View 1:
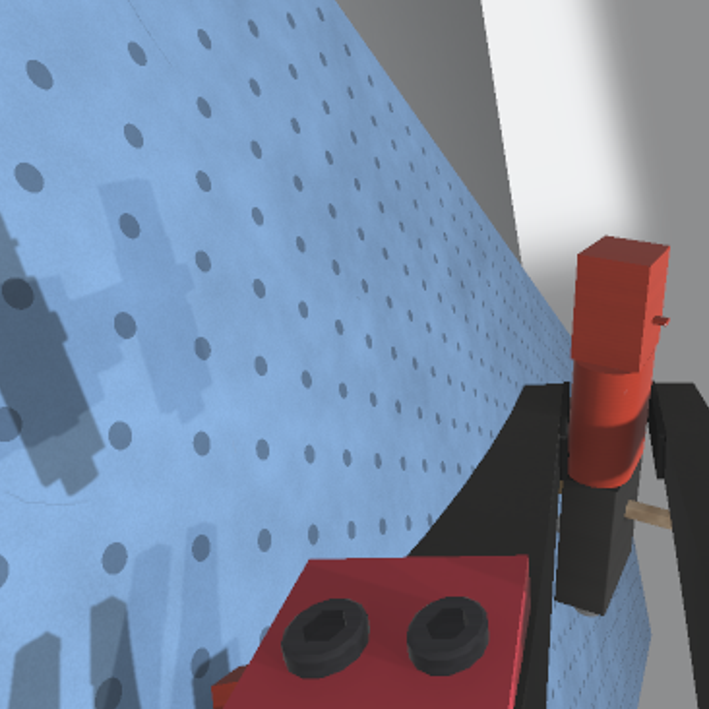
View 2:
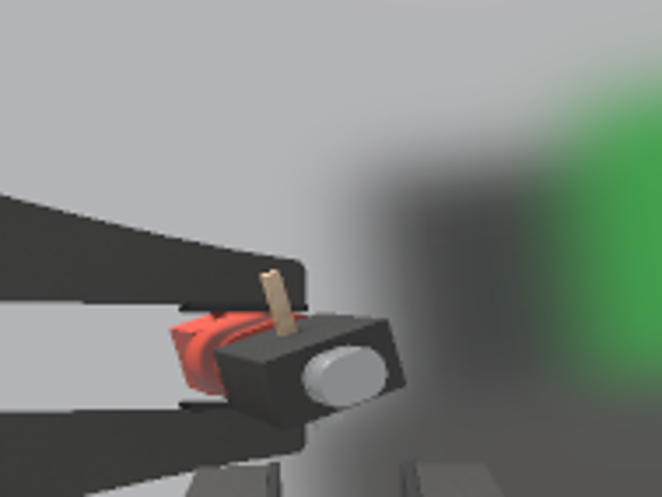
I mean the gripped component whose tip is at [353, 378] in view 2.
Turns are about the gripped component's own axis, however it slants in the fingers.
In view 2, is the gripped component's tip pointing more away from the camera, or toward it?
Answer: toward
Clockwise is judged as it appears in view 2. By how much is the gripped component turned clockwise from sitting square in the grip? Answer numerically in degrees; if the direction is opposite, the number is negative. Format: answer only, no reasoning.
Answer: -19
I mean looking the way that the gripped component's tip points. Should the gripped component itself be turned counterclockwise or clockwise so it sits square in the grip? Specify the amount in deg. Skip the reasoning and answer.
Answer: counterclockwise, 19 degrees
